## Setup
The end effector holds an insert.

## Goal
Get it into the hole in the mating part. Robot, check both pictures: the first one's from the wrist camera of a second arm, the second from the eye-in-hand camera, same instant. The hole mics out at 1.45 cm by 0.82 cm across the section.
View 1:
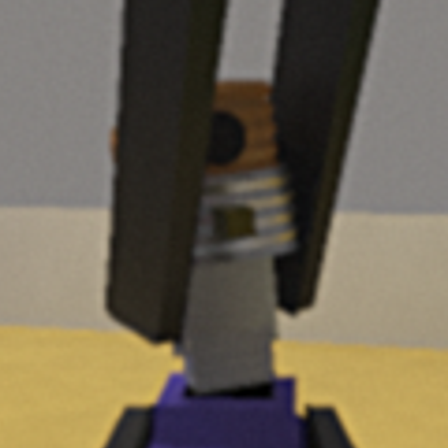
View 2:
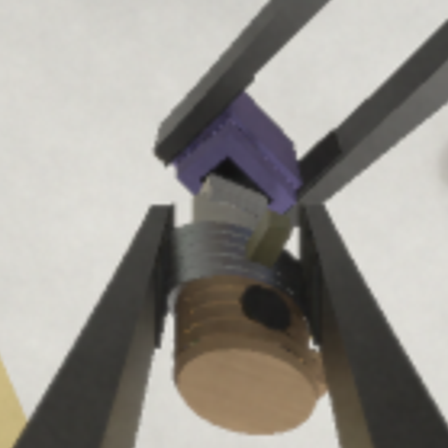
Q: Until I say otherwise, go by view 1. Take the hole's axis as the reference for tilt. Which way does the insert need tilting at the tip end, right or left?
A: Left

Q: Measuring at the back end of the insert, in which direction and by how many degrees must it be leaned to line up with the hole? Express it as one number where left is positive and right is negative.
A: -5.3°

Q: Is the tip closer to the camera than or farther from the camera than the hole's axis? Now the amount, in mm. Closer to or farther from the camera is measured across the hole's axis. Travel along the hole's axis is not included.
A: farther, 2 mm

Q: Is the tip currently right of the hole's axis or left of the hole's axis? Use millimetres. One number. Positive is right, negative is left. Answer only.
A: 0

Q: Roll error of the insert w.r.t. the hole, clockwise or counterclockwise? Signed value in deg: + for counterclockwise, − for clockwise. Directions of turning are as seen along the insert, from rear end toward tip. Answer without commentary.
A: 21.1

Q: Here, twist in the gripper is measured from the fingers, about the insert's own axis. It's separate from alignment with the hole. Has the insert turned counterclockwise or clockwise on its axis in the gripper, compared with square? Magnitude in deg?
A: clockwise, 27.4°

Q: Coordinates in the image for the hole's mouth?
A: (229, 389)

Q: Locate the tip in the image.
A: (229, 380)

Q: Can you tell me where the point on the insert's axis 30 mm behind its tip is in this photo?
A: (213, 205)

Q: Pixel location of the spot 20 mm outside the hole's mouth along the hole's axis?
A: (229, 271)

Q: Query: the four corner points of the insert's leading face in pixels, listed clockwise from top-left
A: (186, 381), (260, 368), (273, 379), (196, 393)

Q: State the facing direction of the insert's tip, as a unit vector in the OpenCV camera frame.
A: [0.09, 1.00, -0.01]

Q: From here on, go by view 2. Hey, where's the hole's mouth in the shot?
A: (236, 190)

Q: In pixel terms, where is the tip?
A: (230, 198)

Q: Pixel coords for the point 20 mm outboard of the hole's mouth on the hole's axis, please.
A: (237, 242)

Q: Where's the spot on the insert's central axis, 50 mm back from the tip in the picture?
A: (247, 388)

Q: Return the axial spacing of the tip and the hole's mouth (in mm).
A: 1 mm

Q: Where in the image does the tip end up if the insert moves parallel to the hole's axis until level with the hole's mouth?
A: (230, 195)

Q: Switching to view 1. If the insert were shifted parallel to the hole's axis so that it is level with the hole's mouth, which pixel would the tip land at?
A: (229, 385)
